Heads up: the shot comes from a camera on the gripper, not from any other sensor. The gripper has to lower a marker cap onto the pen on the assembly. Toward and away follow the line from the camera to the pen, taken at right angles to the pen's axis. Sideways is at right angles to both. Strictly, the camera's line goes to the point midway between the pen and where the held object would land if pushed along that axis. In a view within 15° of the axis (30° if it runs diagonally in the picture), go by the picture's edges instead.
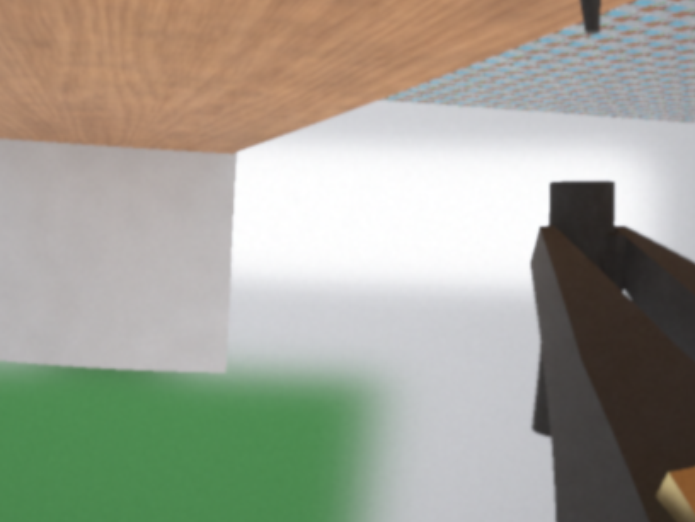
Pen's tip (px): [592, 32]
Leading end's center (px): [582, 181]
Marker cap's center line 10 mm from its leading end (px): [581, 233]
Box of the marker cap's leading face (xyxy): [549, 179, 616, 182]
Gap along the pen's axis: 30 mm
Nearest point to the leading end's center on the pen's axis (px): [595, 181]
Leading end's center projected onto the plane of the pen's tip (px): [579, 31]
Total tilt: 0.0°
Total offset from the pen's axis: 3 mm
